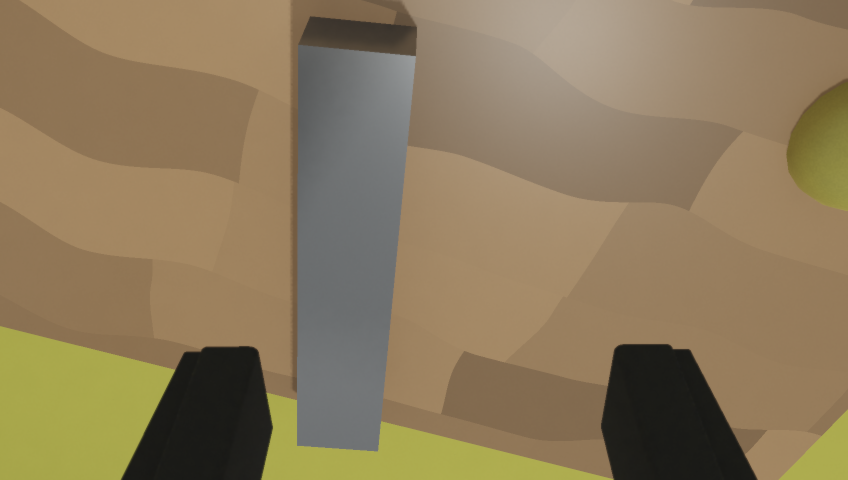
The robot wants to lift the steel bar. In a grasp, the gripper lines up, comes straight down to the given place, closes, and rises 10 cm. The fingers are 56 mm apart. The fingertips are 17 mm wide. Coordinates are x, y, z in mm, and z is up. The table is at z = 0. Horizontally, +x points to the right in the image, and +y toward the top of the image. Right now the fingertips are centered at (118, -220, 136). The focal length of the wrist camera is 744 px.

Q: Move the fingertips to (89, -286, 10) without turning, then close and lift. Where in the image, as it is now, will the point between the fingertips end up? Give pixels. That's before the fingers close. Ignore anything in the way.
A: (349, 261)

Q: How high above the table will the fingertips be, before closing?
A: 10 mm

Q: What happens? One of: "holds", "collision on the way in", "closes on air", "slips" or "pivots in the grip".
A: holds
